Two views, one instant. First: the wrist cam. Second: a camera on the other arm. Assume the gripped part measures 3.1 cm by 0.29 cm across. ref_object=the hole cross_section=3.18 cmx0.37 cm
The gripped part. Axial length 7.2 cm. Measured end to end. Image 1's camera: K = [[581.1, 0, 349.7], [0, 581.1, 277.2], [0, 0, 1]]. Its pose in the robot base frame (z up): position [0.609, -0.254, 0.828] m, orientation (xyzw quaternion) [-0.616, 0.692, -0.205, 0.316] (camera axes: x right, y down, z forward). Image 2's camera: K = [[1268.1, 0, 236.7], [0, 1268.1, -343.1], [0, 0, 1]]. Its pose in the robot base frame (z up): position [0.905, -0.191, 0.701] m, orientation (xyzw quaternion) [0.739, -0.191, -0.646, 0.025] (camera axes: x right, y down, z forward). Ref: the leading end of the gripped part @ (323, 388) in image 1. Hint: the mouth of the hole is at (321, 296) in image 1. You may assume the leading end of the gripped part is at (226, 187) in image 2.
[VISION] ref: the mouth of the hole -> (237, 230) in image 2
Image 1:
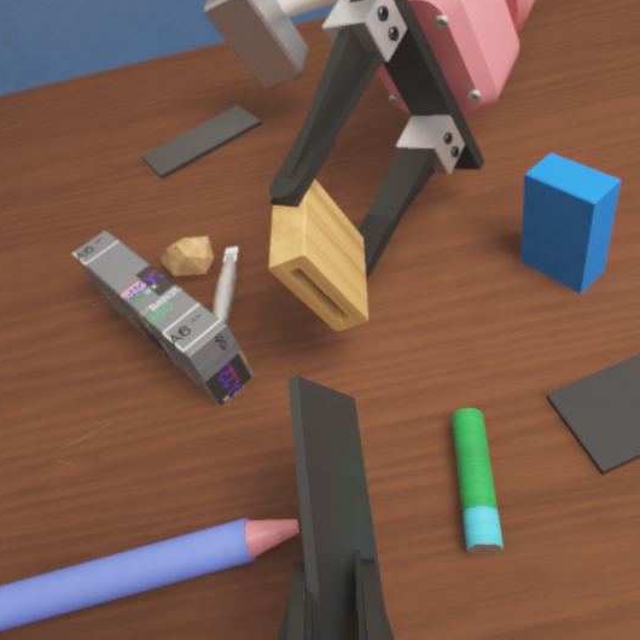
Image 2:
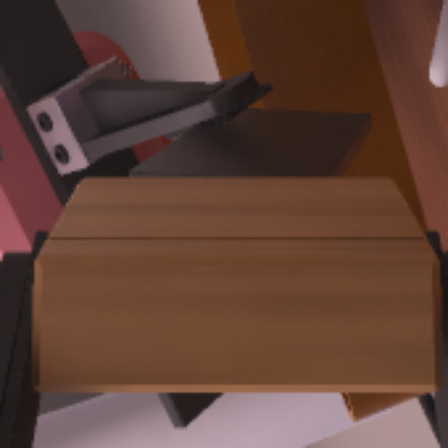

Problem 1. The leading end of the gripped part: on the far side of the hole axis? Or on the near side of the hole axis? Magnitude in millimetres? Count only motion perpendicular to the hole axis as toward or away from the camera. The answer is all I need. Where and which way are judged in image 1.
Near side, 2.1 mm
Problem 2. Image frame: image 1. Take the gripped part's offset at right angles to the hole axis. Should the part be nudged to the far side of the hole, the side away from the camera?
Yes
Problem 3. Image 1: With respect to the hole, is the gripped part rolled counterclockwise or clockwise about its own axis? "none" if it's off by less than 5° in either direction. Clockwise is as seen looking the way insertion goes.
none
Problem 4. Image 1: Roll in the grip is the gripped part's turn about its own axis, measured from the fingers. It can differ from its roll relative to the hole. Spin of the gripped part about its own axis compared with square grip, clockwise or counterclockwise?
Counterclockwise
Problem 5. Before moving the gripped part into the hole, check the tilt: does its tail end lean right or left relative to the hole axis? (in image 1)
Right
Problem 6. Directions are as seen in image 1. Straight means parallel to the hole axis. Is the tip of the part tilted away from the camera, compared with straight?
No
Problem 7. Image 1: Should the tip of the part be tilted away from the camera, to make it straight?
Yes
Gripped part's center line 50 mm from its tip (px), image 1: (348, 592)
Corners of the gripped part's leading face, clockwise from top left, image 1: (287, 378), (297, 375), (354, 397), (346, 399)
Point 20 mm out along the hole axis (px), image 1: (322, 352)
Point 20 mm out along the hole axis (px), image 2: (237, 195)
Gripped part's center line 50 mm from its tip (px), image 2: (279, 134)
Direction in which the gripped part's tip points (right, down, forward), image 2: [-0.20, -0.20, -0.96]
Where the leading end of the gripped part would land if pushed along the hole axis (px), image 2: (224, 242)
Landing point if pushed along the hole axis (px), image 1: (323, 292)
